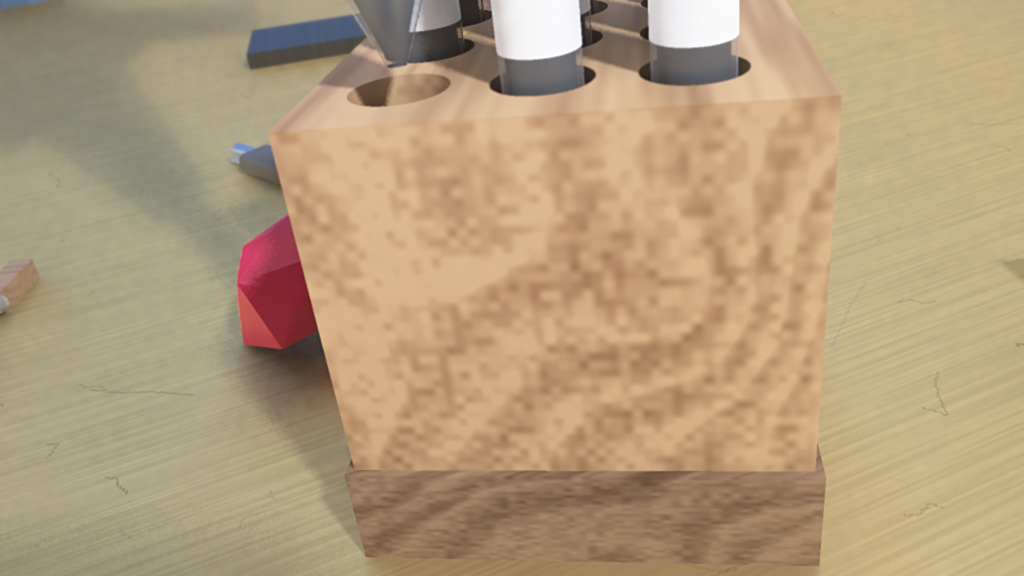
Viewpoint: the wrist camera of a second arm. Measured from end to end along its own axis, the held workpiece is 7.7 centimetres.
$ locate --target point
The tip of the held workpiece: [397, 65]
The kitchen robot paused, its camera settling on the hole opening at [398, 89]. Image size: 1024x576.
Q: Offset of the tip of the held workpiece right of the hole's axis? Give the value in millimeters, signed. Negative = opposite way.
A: 0.3
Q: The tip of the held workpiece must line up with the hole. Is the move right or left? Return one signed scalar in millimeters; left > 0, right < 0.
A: 0.3
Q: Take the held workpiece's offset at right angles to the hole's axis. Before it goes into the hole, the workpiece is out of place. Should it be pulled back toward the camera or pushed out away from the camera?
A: Pushed out
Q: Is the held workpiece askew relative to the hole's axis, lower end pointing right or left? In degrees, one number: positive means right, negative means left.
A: 0
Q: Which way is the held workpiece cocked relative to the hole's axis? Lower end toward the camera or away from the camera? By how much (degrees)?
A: 0°
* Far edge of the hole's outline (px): [396, 75]
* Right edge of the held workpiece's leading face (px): [407, 63]
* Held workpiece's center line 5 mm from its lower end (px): [389, 22]
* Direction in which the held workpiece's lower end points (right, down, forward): [0.11, 0.87, 0.49]
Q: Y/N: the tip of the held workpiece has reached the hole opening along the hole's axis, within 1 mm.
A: No
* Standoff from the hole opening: 3.6 mm
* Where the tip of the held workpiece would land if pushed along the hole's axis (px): [402, 94]
